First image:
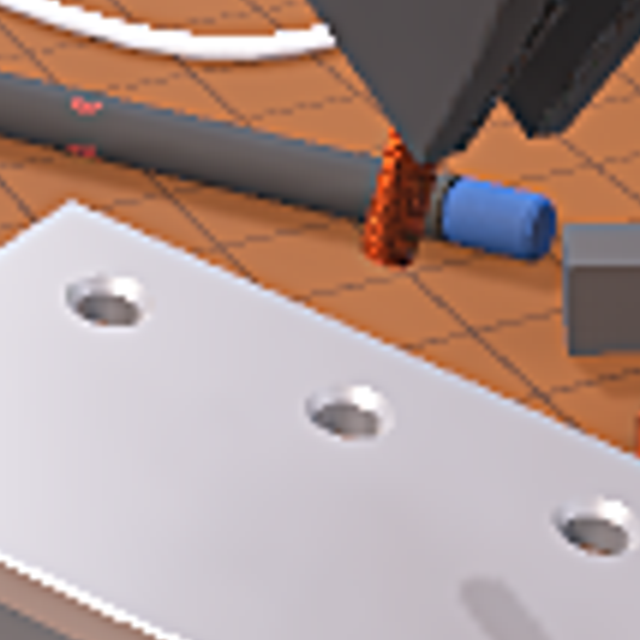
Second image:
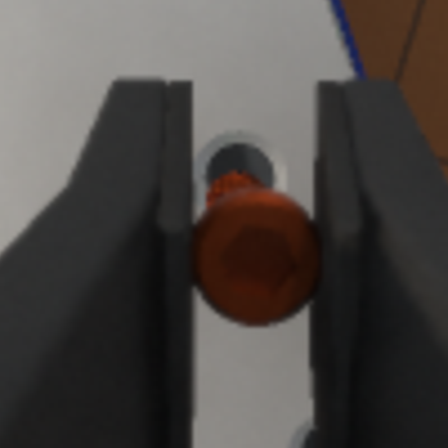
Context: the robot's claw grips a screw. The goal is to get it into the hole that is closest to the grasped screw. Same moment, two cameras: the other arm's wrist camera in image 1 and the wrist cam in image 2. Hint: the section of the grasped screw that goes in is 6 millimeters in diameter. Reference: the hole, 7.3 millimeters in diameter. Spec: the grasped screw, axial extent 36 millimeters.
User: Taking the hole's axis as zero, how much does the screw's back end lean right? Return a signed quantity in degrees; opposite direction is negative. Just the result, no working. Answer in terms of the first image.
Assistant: 4
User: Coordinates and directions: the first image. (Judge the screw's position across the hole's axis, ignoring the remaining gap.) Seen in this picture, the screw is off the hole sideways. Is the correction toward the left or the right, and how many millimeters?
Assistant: Toward the left, 1.1 mm
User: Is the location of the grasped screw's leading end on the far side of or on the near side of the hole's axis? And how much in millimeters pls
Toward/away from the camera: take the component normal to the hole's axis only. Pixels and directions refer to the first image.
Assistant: Far side, 0.6 mm
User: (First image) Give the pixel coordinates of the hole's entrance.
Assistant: (349, 411)
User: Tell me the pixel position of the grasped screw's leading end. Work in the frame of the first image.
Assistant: (387, 255)
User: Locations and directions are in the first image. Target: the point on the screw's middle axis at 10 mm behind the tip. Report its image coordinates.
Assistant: (409, 169)
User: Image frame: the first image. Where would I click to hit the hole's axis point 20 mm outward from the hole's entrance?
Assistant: (376, 252)
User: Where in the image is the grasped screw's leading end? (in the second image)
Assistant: (237, 204)
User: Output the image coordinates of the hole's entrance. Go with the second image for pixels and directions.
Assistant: (239, 179)
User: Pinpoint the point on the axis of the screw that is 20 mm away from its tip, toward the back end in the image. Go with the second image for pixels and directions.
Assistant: (247, 232)
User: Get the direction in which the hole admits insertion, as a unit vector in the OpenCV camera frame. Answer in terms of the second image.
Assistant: [0.07, -0.14, 0.99]
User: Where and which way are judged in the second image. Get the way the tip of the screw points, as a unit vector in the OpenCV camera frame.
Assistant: [-0.03, -0.15, 0.99]
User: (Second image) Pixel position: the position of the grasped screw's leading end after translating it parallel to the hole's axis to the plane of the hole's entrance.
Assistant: (250, 184)
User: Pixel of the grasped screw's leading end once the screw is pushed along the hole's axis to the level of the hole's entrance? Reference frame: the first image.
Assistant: (360, 410)
